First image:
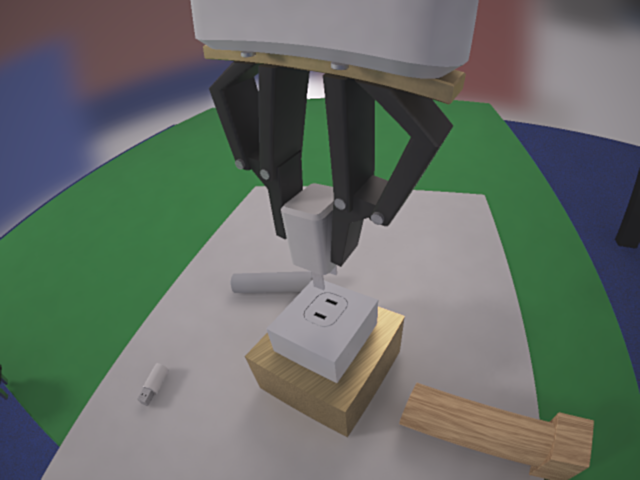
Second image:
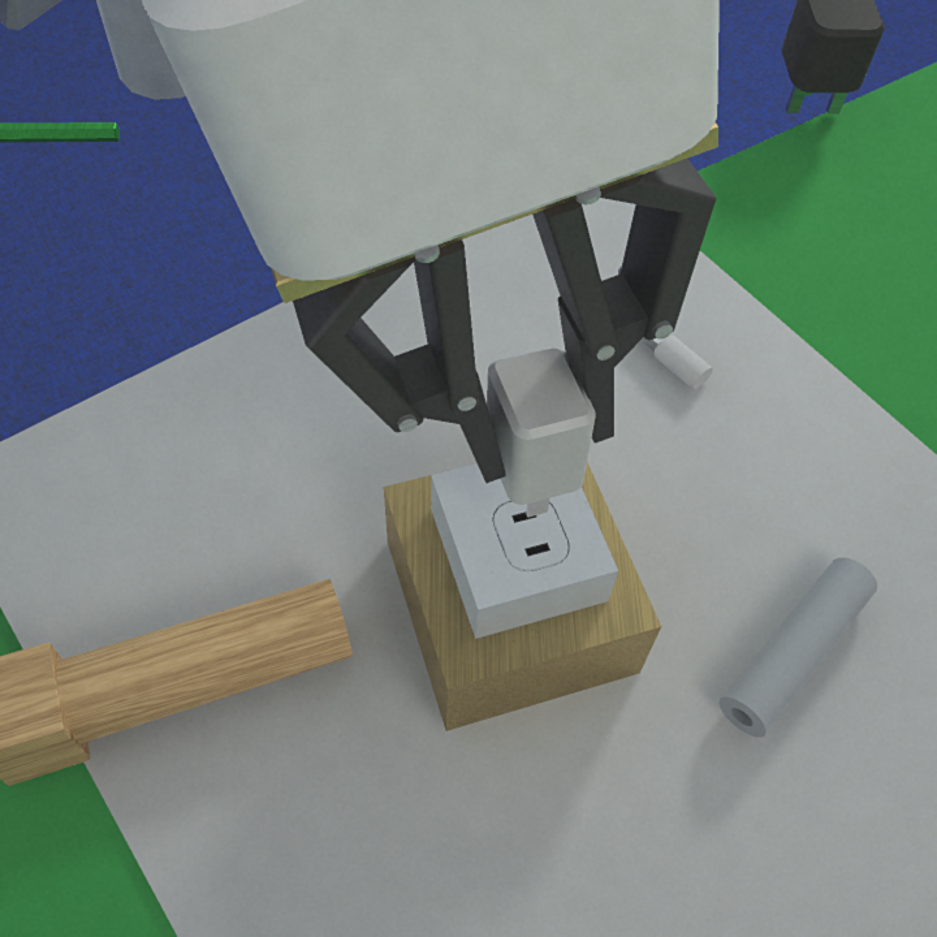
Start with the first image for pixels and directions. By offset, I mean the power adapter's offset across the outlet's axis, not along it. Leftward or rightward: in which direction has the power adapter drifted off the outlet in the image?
Rightward
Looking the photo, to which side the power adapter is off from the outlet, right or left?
Right
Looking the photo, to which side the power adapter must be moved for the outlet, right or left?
Left
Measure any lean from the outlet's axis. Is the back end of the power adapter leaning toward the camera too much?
Yes
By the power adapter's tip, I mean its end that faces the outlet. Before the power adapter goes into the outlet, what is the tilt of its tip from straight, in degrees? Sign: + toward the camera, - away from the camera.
-2°
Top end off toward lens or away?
toward
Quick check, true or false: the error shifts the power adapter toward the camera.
True
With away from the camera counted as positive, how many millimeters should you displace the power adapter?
1.5 mm
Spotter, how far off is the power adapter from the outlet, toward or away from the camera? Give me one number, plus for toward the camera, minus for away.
+1.5 mm
